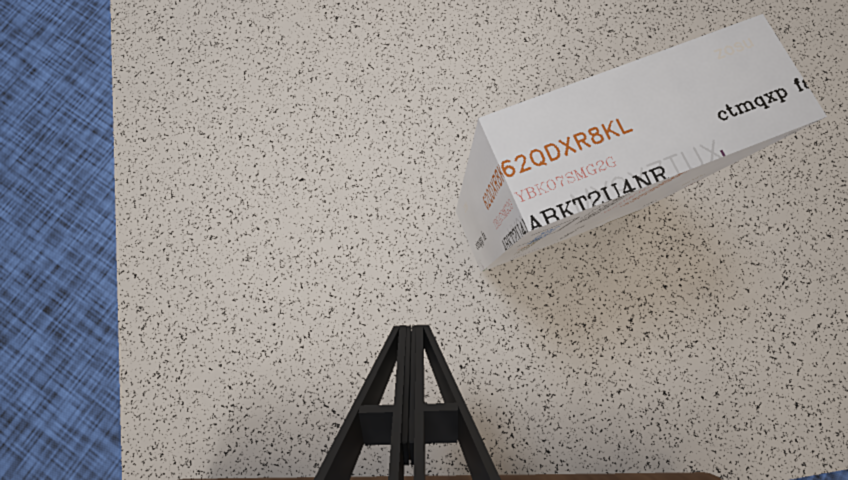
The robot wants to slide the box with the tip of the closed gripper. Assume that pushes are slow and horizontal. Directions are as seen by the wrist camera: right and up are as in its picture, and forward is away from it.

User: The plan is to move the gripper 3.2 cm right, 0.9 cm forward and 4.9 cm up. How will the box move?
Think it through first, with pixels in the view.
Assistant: The push goes from [412, 336] to [519, 165].
In the view, it goes mostly up.
The center of mass is at [582, 178]. Projected to the push's height, it's at [599, 163].
The push's line passes left of the center of mass.
Pushing up, left of the center of mass, turns it clockwise.
Answer: It slides, and turns clockwise by about 10° (seen from above).

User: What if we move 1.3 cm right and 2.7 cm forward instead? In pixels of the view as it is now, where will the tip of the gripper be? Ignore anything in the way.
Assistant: [453, 317]

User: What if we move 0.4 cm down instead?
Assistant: [412, 349]

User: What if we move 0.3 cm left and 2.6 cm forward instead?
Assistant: [405, 318]

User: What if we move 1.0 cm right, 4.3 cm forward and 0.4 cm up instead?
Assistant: [440, 298]

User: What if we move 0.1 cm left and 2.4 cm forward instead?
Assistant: [410, 318]

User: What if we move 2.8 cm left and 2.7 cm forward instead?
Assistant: [332, 317]

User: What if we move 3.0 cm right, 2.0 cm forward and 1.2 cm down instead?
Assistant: [506, 356]
